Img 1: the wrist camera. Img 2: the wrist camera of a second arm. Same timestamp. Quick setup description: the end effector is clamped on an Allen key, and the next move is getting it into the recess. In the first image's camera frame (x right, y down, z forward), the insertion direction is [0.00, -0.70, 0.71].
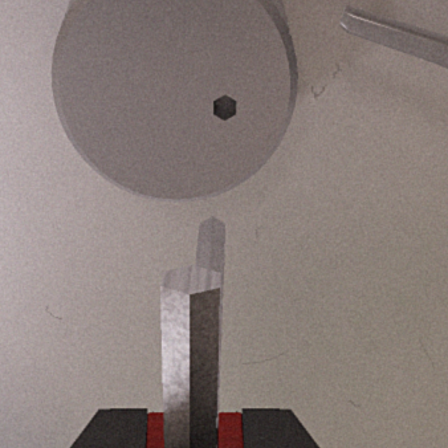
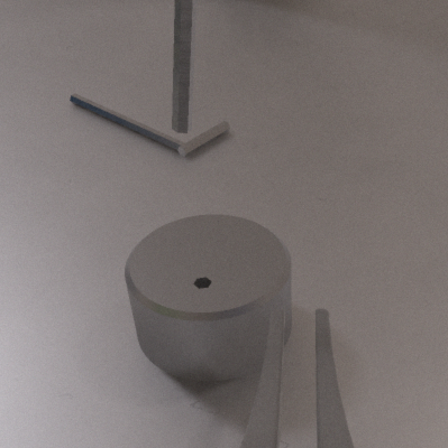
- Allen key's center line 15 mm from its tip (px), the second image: [184, 60]
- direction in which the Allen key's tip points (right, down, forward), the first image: [0.04, -0.59, 0.80]
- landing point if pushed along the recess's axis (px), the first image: [208, 110]
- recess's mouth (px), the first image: [224, 107]
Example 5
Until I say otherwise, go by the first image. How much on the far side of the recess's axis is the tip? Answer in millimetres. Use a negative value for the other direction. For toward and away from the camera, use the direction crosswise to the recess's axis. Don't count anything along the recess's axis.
0.3
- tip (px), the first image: [212, 229]
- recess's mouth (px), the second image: [202, 282]
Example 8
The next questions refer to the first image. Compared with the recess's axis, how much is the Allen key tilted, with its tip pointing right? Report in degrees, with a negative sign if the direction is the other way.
2.0
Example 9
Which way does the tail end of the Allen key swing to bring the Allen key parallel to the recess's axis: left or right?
right
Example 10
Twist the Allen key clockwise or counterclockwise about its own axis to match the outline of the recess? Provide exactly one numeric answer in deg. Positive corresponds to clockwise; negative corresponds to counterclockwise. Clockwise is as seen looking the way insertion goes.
0.7
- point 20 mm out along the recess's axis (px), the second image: [195, 216]
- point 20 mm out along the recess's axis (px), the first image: [228, 159]
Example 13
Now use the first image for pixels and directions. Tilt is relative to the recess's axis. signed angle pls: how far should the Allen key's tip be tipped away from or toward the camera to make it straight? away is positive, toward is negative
-8.2°
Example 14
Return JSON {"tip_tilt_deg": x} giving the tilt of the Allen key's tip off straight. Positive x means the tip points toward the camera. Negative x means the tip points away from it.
{"tip_tilt_deg": -8.2}
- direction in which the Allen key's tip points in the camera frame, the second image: [-0.14, 0.76, 0.64]
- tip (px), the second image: [181, 130]
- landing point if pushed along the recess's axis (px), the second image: [199, 276]
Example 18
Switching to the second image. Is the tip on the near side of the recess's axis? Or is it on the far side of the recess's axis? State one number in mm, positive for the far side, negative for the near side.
2.8
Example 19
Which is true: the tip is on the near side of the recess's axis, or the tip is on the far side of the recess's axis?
far side
